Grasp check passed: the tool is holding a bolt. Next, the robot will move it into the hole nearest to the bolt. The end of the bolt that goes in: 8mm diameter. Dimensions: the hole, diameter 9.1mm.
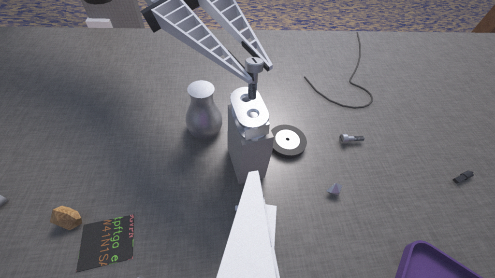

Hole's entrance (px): (253, 113)
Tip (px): (251, 97)
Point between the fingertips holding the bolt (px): (260, 74)
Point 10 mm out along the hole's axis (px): (252, 106)
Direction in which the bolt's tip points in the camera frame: [-0.05, 0.76, 0.65]
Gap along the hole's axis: 21.9 mm
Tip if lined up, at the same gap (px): (252, 96)
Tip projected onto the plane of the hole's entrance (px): (252, 114)
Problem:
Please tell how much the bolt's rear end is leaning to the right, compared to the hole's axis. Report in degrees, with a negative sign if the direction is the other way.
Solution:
5
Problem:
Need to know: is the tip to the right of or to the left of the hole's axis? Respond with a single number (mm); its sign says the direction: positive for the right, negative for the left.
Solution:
-0.9
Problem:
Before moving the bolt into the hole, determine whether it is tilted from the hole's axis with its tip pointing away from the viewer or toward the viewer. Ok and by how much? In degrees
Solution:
Toward, 13°
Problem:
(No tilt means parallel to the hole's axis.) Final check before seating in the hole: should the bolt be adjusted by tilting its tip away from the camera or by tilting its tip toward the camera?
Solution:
It should be adjusted by tilting its tip 13° away from the camera.
